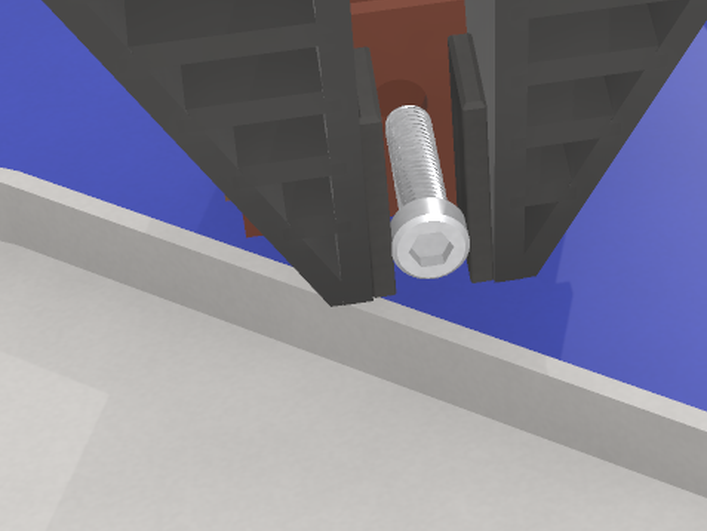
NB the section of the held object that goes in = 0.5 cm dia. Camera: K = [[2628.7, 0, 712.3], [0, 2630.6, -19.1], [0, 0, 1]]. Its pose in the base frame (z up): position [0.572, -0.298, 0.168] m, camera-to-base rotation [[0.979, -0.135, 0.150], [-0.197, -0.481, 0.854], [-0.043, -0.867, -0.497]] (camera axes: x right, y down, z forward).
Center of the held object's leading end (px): (407, 123)
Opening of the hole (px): (398, 104)
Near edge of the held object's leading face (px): (404, 104)
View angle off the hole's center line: 32°
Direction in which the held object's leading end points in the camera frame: [-0.20, -0.48, 0.85]
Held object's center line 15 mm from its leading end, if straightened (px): (422, 202)
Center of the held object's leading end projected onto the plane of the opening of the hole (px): (407, 118)
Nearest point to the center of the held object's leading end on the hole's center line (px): (399, 109)

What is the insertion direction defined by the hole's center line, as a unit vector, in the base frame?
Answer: [0.00, 1.00, 0.00]

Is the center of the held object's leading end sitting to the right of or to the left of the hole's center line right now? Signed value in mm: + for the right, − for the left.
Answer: +0.6

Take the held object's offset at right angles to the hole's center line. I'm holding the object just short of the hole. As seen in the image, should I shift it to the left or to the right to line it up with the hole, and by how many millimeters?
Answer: To the left, 0.6 mm

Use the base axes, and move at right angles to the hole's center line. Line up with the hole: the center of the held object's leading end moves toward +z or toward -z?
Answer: +z

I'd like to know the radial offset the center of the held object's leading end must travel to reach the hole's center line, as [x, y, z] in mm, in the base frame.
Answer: [-0.7, 0.0, 1.9]

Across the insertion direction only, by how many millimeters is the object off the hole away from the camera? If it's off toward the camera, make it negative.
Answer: +1.9 mm

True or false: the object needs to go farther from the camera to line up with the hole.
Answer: False

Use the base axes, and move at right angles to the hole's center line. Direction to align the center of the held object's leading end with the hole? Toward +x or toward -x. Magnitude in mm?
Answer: 0.7 mm -x
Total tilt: 0°
